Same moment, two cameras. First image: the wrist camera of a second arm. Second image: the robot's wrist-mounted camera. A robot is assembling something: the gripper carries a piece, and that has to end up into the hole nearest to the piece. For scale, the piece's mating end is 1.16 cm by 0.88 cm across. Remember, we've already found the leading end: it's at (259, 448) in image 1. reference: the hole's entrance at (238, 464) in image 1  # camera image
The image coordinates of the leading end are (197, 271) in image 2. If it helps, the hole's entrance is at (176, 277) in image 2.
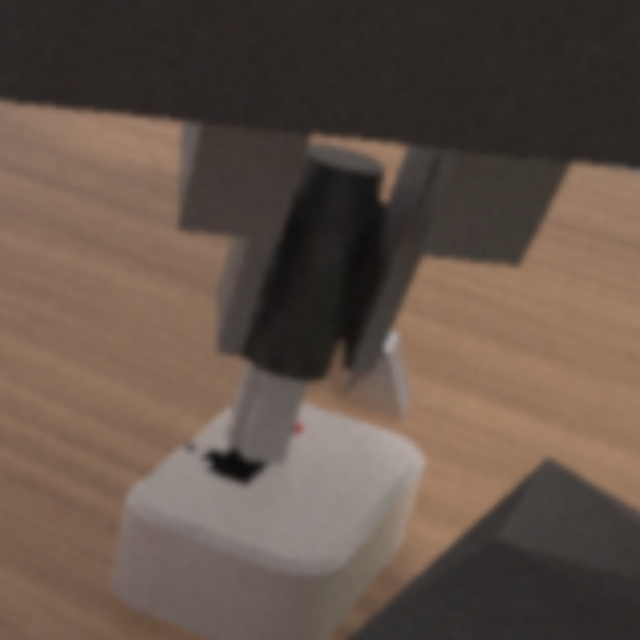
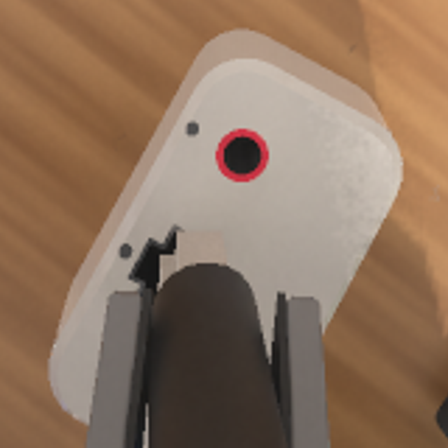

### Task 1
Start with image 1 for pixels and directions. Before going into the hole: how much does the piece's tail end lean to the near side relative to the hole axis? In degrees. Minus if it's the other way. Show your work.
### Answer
If it were straight, the piece would be seen about 66° from end-on
It's seen about 70° from end-on
Its tail end leans 70 - 66 = 4° to the far side, so its leading end points to the near side
Final answer: -4
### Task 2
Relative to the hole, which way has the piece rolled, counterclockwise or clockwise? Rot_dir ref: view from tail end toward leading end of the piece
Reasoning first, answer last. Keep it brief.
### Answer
Across its leading end, its midline runs from (232, 443) to (285, 453)
Matched to the hole, that would run from (234, 439) to (284, 457)
So it's rolled about 27° counterclockwise
Final answer: counterclockwise
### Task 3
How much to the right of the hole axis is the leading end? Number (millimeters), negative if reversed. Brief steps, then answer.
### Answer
Leading end at (259, 448), hole at (238, 464)
Gap along the axis ≈ 2.4 mm
Pushed straight in, it lands at (255, 461)
Its miss has a component of 16.4 px right
Scale that way ≈ 6.23 px/mm
Offset = 16.4 / 6.23 = 2.6 mm
Final answer: 2.6
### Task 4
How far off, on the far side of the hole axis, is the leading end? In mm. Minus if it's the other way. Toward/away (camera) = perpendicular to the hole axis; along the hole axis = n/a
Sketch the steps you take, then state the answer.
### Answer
Image 1: leading end at (259, 448), hole at (238, 464)
Image 2: leading end at (197, 271), hole at (176, 277)
Let g be the gap along the axis, d the offset away from image 1's camera, and s the offset to the right in image 1
s ≈ 2.6 mm
In image 1 it looks 3.3 mm out along the axis: 0.91 g + 0.42 d = 3.3
In image 2 it looks -0.8 mm out along the axis: 0.5 g - 0.85 d + 0.14 s = -0.8
Solving: g = 2.4 mm, d = 2.8 mm
Final answer: 2.8
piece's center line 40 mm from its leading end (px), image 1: (329, 207)
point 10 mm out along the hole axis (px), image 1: (251, 408)
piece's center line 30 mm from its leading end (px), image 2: (210, 414)
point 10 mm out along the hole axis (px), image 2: (173, 320)
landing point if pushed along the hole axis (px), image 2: (197, 262)
